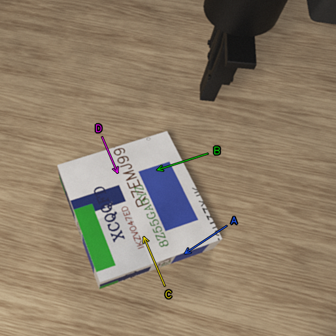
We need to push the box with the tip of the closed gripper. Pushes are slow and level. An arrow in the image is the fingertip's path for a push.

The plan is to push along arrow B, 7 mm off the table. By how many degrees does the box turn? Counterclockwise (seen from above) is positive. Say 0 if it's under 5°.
10
